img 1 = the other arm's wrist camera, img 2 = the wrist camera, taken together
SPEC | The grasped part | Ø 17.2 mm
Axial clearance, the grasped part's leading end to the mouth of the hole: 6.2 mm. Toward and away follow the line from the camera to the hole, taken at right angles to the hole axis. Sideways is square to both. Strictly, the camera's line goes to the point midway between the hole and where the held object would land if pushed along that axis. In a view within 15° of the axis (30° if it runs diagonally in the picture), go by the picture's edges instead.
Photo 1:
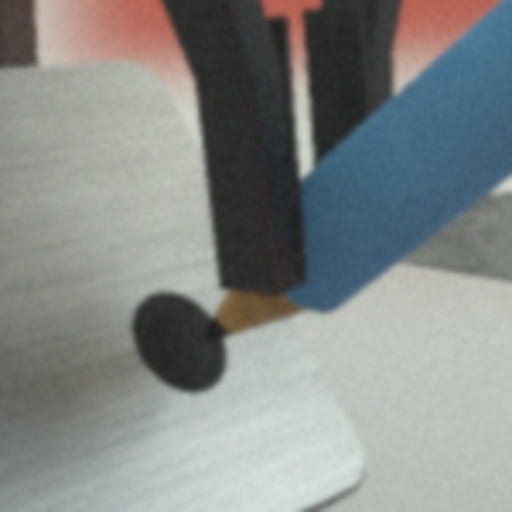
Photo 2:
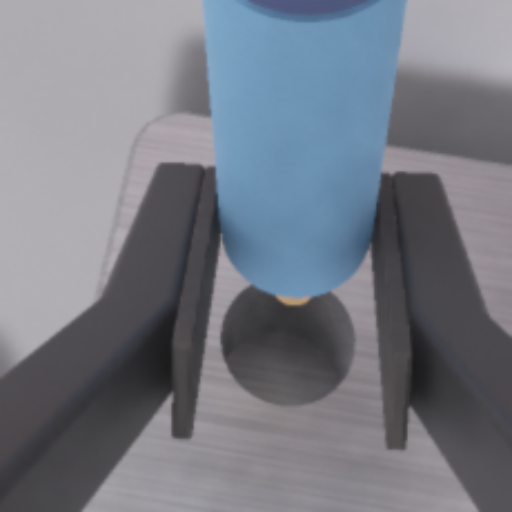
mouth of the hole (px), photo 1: (180, 341)
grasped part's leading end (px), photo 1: (208, 336)
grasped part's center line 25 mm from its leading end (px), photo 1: (309, 253)
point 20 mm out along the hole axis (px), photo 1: (250, 280)
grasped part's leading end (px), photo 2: (293, 303)
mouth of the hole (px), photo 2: (288, 338)
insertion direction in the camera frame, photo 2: [-0.04, 0.57, 0.82]
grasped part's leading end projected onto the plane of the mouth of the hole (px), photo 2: (289, 321)
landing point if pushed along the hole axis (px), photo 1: (187, 354)
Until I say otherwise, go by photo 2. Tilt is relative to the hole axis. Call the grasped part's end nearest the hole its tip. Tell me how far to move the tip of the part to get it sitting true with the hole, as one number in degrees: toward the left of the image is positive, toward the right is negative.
3°
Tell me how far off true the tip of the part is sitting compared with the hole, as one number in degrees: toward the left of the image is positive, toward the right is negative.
-3°
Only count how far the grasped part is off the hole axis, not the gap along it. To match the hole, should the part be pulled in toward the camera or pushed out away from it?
Pulled in
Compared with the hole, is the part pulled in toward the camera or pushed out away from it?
Pushed out
